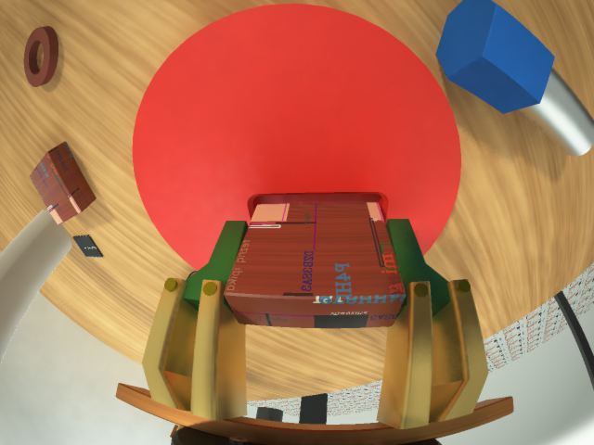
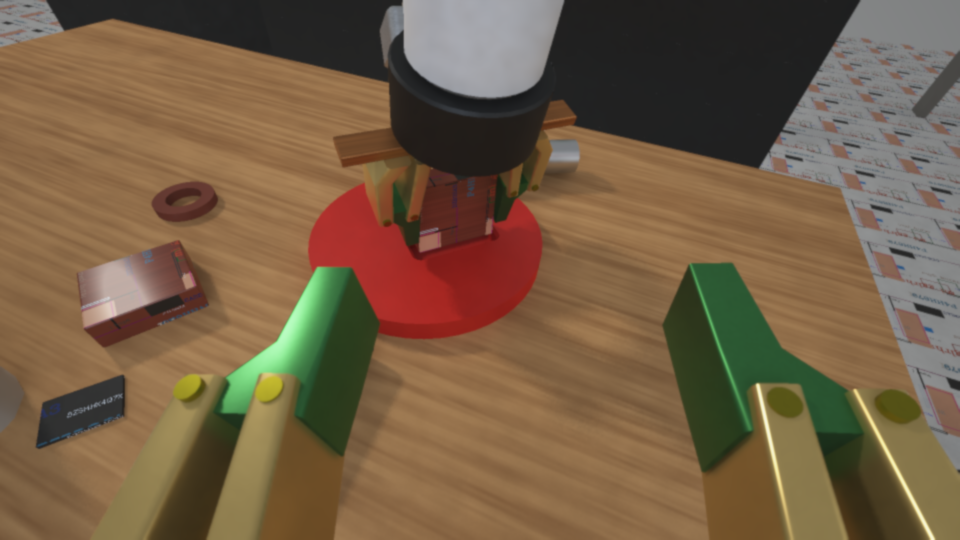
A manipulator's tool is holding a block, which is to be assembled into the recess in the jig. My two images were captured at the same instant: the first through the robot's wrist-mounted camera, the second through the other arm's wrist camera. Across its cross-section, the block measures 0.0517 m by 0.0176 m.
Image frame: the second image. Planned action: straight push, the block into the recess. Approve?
Yes. It's lined up and straight, so guide it straight in.
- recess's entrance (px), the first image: (317, 219)
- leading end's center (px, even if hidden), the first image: (317, 219)
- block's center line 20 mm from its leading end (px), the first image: (316, 251)
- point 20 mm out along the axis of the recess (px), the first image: (316, 250)
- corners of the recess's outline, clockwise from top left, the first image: (250, 198), (385, 196), (378, 238), (259, 239)
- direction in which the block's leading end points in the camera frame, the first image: [0.09, -0.60, 0.80]
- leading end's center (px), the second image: (452, 235)
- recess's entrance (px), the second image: (452, 236)
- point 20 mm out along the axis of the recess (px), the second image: (452, 212)
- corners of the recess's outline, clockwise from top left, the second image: (405, 236), (483, 217), (498, 237), (417, 259)
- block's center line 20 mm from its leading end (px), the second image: (452, 210)
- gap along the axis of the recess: 1.1 mm
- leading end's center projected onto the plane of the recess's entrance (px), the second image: (452, 236)
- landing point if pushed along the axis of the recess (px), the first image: (317, 217)
